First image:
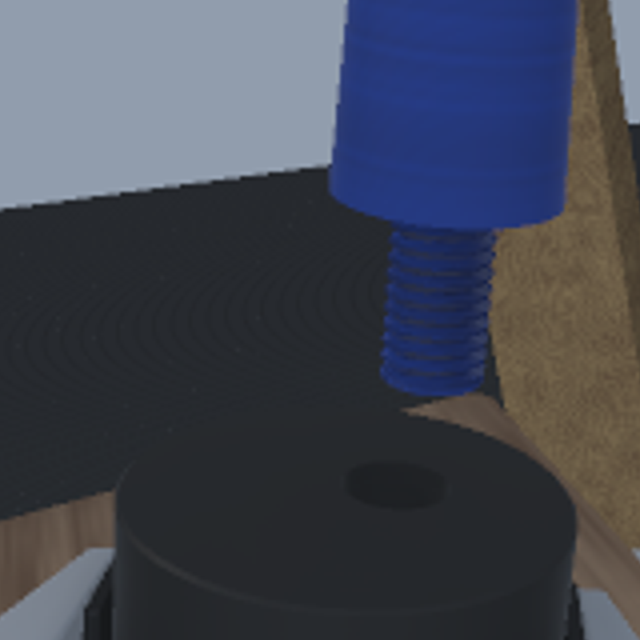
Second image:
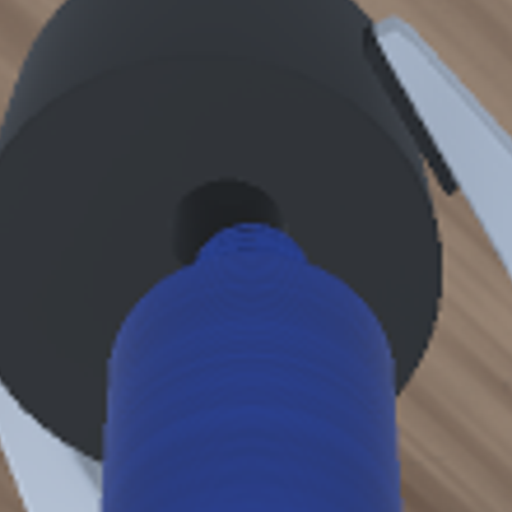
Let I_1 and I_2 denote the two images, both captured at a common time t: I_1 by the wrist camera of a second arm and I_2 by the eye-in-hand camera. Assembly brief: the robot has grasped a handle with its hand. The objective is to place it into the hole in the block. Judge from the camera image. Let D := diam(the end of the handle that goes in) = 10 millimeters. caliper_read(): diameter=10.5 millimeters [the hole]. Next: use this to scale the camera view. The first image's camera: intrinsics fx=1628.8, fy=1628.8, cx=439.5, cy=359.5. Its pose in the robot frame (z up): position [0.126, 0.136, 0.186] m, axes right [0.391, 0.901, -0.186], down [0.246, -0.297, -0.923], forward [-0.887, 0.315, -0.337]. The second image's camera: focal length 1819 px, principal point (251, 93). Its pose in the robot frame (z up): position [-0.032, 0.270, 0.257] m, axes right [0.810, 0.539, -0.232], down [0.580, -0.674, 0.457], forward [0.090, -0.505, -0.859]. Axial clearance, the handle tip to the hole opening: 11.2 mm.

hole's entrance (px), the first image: (396, 484)
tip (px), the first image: (431, 378)
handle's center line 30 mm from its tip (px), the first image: (458, 59)
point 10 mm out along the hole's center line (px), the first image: (403, 388)
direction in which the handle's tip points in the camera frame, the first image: [-0.08, 0.93, 0.36]
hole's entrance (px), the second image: (227, 233)
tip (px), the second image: (251, 274)
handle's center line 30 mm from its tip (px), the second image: (251, 472)
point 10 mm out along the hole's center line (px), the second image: (226, 283)
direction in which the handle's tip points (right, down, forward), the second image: [0.00, -0.36, 0.93]
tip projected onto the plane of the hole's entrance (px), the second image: (251, 218)
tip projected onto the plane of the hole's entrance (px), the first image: (423, 486)
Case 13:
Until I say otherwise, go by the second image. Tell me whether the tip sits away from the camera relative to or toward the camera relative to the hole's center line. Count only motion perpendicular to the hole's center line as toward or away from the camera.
toward
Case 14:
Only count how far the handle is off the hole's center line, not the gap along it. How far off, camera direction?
1.5 mm too close to the camera.
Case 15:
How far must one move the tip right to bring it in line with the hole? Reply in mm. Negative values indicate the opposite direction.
-2.1
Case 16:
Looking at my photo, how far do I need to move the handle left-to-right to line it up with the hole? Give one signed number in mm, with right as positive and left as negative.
-2.1 mm
